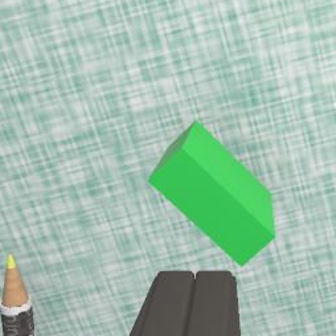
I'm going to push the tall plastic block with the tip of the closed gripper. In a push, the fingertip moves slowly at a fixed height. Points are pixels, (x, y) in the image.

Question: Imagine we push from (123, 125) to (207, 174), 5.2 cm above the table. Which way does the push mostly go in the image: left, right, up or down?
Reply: right

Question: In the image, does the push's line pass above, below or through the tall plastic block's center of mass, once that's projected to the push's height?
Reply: Above it

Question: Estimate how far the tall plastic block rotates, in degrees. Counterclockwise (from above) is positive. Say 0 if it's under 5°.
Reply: -12
